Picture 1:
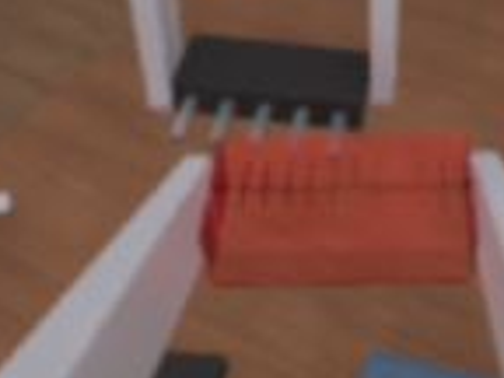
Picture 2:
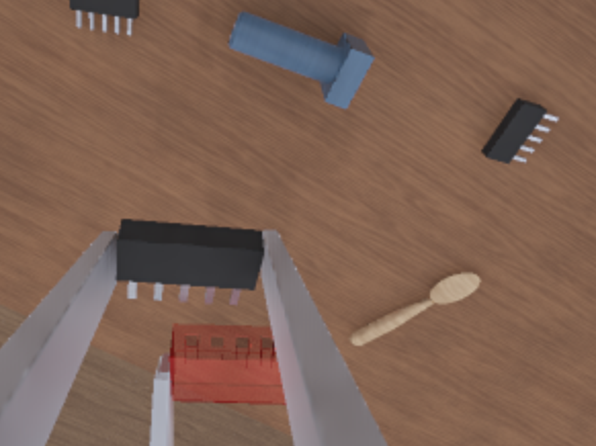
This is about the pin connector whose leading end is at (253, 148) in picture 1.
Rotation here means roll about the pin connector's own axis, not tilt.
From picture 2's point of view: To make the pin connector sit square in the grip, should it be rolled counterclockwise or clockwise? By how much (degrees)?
Clockwise, 1.8 degrees
